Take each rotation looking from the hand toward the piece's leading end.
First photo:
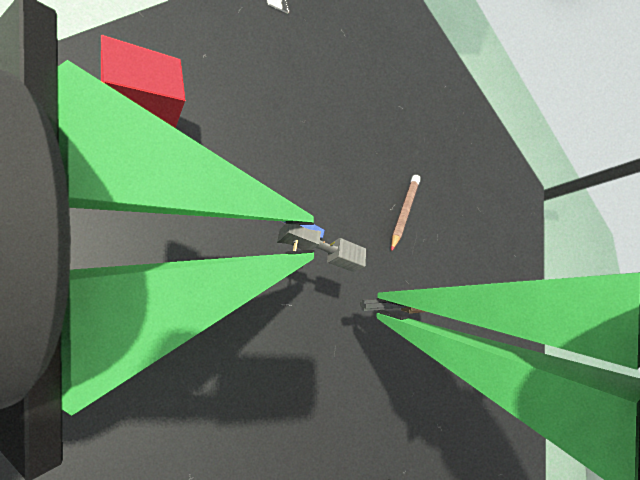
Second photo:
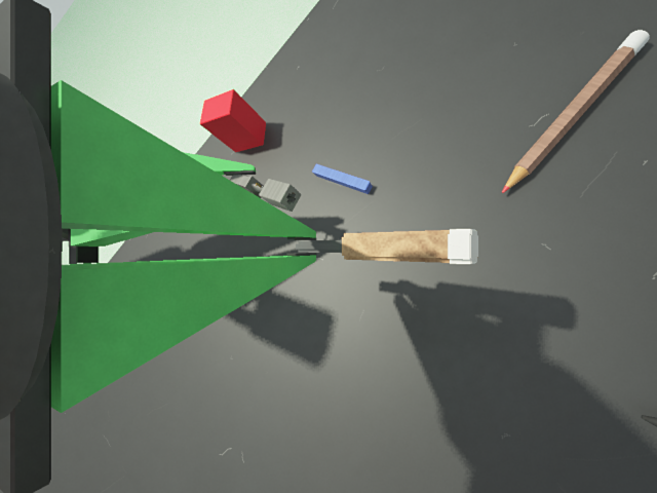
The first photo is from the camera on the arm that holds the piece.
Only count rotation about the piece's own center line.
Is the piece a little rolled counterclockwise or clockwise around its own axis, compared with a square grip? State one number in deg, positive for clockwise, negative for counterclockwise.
-23
